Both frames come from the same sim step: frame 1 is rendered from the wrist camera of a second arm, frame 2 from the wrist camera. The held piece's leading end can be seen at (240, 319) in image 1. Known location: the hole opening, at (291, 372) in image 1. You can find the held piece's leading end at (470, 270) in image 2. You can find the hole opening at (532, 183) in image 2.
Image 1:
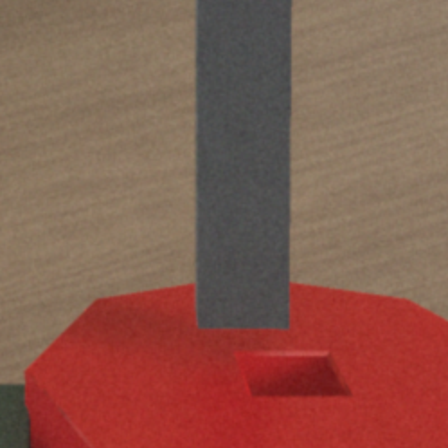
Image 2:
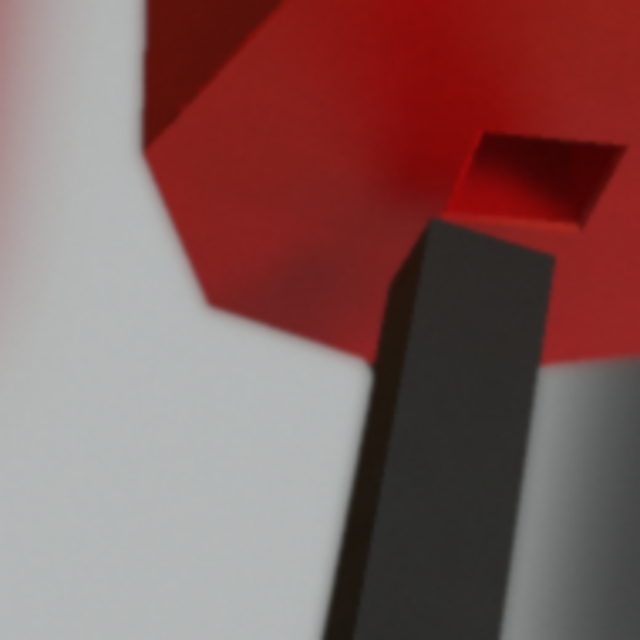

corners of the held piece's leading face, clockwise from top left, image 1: (195, 310), (279, 310), (289, 329), (197, 328)
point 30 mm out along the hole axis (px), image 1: (313, 41)
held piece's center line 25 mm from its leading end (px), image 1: (241, 44)
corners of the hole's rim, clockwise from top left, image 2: (484, 135), (621, 148), (577, 228), (447, 216)
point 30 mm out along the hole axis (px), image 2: (577, 626)
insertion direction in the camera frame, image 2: [0.07, -0.84, 0.54]
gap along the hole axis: 4.0 mm
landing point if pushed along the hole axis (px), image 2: (466, 219)
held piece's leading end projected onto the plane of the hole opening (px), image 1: (238, 358)
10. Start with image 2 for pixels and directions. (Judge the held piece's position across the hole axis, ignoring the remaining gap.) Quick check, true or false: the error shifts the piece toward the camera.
False
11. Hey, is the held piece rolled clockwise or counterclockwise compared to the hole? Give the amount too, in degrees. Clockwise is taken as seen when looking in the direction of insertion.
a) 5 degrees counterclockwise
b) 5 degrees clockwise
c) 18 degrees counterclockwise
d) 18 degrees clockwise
b
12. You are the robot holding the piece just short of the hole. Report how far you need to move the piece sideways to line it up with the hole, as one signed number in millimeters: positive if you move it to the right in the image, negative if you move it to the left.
+4.2 mm
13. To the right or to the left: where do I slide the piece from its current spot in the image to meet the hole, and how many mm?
To the right, 4.2 mm
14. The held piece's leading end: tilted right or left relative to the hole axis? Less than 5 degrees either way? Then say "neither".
right
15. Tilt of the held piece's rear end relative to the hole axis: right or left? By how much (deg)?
left, 11 degrees
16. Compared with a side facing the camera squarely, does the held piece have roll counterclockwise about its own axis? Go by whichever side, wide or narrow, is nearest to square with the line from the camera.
no
